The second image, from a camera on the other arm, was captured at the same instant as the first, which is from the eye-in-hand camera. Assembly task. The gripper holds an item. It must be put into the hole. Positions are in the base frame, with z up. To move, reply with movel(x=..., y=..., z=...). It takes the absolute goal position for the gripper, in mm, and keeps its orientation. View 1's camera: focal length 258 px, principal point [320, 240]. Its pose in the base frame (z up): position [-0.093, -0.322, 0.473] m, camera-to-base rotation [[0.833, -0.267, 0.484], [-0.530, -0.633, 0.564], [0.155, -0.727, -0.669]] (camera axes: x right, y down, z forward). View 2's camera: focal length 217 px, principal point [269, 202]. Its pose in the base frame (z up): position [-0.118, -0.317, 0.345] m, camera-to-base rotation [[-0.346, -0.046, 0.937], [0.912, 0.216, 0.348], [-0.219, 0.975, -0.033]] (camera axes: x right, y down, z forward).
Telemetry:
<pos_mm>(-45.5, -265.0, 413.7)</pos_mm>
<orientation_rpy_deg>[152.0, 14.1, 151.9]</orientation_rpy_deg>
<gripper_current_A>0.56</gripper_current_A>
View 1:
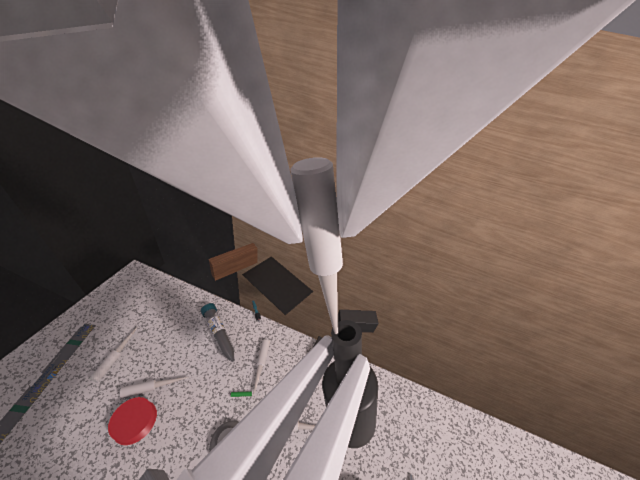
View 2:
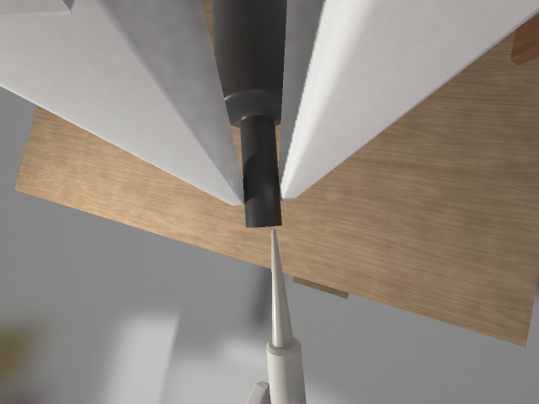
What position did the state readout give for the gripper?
(-45.5, -265.0, 413.7)

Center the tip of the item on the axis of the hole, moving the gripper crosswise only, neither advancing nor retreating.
movel(x=-41.0, y=-267.3, z=414.9)
